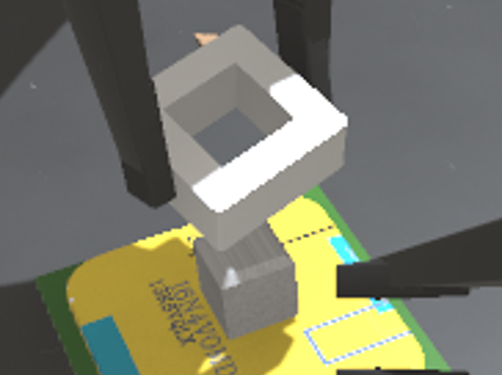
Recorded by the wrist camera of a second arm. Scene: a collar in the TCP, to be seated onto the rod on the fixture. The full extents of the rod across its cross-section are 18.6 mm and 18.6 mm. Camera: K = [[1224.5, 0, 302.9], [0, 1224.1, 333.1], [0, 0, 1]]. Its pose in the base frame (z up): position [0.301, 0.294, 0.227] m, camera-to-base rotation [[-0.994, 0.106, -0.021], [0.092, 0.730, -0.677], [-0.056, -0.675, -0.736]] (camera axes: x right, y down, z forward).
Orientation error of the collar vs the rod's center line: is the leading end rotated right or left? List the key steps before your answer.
Leading end at (230, 157)
10 mm back along its center line: (229, 128)
If it were straight, that would be at (226, 120)
The difference has a component of 2.6 px right
At about 4.73 px/mm, that's 2.6 / 4.73 = 0.5 mm
Its back end leans asin(0.5 / 10) = 3° that way, so its leading end points left
=> Left
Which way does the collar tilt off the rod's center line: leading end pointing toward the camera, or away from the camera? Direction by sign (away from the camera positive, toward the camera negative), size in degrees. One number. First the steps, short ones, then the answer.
If it were straight, the collar would be seen about 51° from end-on
It's seen about 37° from end-on
Its back end leans 51 - 37 = 14° toward the camera, so its leading end points away from the camera
=> +14
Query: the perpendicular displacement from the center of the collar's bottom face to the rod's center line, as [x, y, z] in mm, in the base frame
[-0.1, 0.4, 0.0]
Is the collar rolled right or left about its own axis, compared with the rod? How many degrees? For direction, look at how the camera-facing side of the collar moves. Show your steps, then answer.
Across its leading end, its midline runs from (166, 200) to (292, 115)
Matched to the rod, that would run from (154, 183) to (305, 131)
So it's rolled about 17° right
=> 17° right
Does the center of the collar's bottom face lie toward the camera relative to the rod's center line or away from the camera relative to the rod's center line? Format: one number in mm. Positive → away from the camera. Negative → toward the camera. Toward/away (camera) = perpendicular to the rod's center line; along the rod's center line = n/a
+0.4
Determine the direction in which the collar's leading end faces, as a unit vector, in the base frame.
[0.06, -0.24, -0.97]
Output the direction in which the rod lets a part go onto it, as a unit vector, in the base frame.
[0.00, 0.00, -1.00]
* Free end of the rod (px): (242, 245)
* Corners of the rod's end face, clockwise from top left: (202, 236), (259, 217), (283, 255), (225, 275)
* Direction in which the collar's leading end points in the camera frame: [-0.03, 0.48, 0.88]
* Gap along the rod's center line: 26.2 mm
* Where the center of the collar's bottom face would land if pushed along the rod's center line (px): (242, 244)
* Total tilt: 15°
